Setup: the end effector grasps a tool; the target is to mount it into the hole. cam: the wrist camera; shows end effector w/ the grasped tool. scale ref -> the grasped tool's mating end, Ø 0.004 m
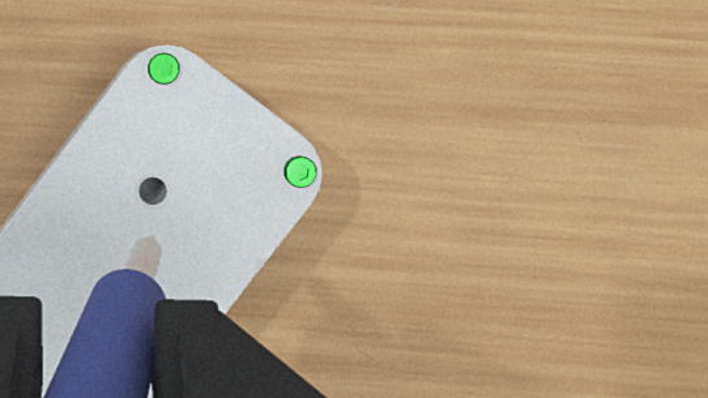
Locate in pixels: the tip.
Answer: (152, 236)
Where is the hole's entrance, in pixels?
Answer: (153, 191)
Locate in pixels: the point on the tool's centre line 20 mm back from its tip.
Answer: (132, 295)
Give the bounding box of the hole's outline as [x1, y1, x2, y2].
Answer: [138, 177, 167, 205]
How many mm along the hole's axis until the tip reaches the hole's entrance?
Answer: Can't tell exactly when looking along the axis: roughly 37 to 54 mm. A side view would help.
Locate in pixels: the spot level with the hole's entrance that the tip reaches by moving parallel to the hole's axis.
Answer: (140, 191)
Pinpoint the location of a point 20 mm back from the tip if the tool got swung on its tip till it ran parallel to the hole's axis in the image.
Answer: (161, 272)
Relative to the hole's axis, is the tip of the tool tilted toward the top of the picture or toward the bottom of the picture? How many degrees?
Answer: 8° up
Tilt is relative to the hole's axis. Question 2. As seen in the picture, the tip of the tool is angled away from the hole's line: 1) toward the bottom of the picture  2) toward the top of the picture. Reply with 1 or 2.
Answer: 2
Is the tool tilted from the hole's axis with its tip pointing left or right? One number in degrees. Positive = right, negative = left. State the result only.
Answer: 9
